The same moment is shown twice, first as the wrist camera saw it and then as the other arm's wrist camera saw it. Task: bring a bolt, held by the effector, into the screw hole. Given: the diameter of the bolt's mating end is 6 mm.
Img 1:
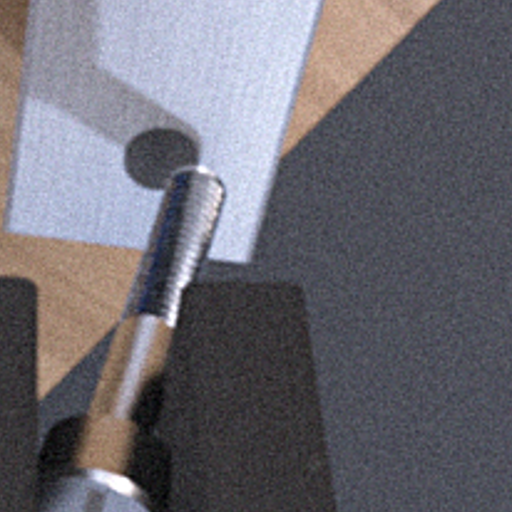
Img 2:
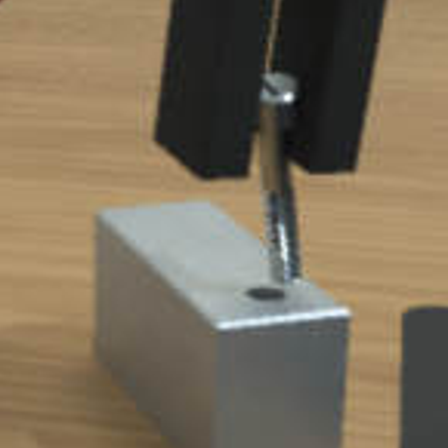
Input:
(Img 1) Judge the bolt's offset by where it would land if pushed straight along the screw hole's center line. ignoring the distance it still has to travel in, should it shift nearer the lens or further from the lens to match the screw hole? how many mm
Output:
nearer the lens, 1.3 mm

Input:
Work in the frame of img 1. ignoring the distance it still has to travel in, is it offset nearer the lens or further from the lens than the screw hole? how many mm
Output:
further from the lens, 1.3 mm

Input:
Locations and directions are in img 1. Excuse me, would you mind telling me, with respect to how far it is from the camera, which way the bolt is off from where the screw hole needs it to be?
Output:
Too far from the camera

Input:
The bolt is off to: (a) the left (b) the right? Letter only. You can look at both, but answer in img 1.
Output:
b

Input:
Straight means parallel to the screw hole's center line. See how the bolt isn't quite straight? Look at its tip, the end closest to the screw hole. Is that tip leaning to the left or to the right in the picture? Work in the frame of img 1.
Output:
Right

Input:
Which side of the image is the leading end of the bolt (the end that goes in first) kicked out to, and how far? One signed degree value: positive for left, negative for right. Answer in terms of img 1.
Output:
-13°

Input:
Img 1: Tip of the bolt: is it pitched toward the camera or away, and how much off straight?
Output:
Toward, 6°
